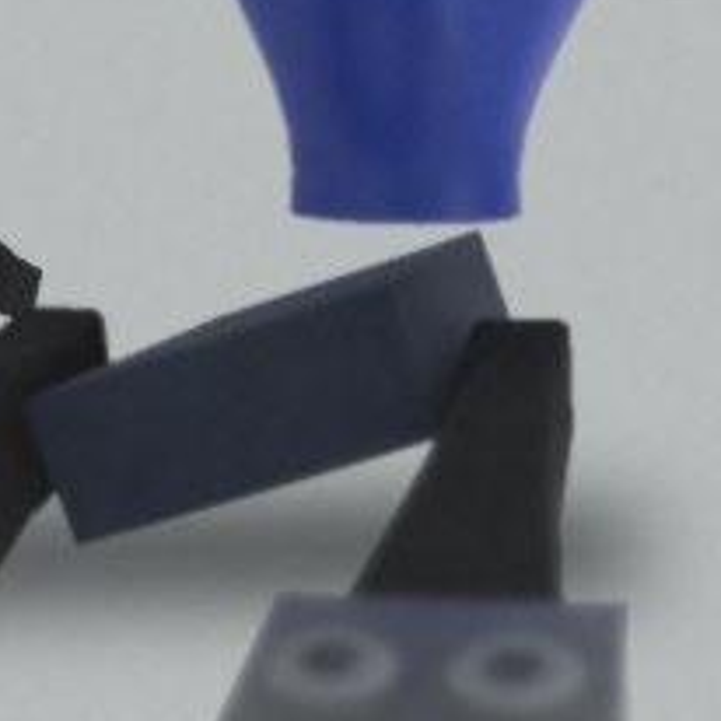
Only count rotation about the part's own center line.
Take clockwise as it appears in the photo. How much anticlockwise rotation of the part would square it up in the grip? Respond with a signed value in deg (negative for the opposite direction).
-19
